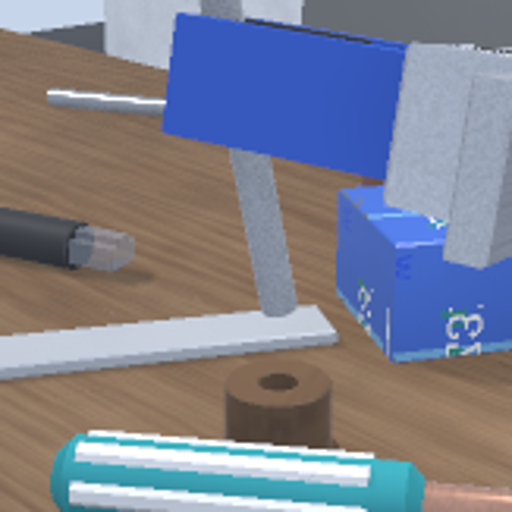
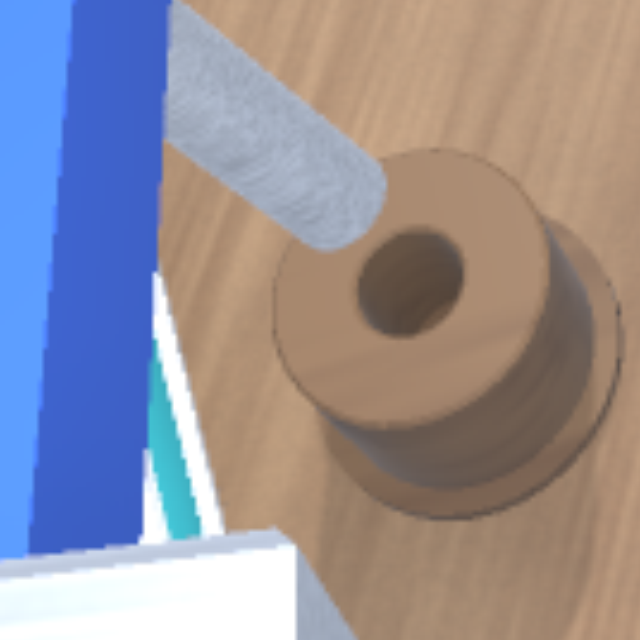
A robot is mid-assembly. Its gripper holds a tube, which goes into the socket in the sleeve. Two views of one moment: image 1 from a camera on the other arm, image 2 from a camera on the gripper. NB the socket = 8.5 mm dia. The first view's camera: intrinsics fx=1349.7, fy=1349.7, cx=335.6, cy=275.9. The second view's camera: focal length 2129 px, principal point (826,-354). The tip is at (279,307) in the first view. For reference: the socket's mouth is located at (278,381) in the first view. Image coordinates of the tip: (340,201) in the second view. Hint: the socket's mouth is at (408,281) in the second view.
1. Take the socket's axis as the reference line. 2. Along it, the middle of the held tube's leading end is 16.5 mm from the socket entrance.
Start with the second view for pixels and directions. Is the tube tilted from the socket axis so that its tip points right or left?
right

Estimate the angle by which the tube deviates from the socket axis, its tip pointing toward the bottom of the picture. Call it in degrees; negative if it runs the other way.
2

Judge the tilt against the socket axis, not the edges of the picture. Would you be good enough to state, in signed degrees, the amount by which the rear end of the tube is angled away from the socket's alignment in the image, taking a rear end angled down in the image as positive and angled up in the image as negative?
-2°
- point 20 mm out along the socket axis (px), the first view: (278,291)
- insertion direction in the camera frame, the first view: [-0.02, 0.93, 0.36]
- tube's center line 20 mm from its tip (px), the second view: (179,75)
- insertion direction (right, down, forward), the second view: [0.14, 0.60, 0.79]
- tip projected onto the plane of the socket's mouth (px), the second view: (407,284)
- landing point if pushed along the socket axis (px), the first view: (279,381)
